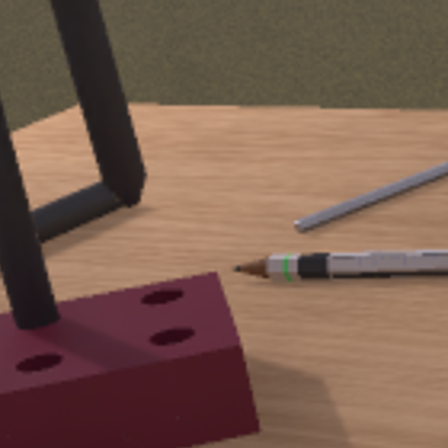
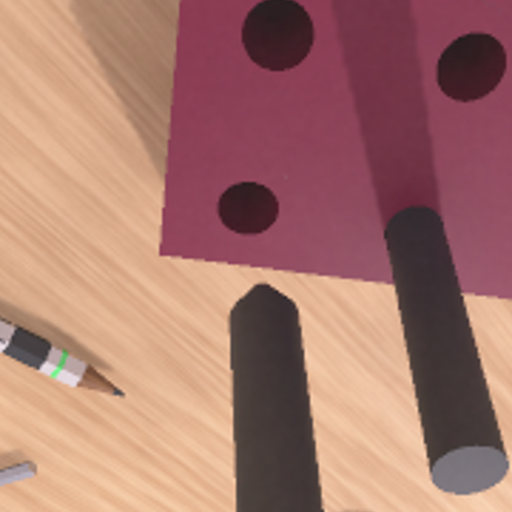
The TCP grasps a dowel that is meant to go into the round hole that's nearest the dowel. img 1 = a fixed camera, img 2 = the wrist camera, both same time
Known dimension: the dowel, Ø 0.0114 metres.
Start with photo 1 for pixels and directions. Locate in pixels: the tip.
(132, 205)
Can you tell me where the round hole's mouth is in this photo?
(162, 296)
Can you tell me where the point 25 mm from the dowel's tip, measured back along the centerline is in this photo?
(105, 109)
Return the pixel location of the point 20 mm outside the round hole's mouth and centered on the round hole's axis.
(145, 224)
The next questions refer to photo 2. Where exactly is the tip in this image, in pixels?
(262, 291)
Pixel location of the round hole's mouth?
(248, 209)
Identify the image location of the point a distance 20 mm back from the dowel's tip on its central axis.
(269, 375)
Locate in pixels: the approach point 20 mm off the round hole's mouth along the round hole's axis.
(248, 274)
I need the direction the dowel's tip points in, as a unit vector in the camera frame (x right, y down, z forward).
[-0.07, -0.75, 0.66]
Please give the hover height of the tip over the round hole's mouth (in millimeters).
26.1 mm
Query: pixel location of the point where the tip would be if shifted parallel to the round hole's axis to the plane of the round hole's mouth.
(260, 203)
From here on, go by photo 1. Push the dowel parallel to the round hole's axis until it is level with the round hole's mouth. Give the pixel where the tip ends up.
(155, 300)
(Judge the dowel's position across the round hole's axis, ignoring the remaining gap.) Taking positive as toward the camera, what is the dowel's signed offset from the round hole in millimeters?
+1.5 mm
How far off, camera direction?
1.5 mm too close to the camera.
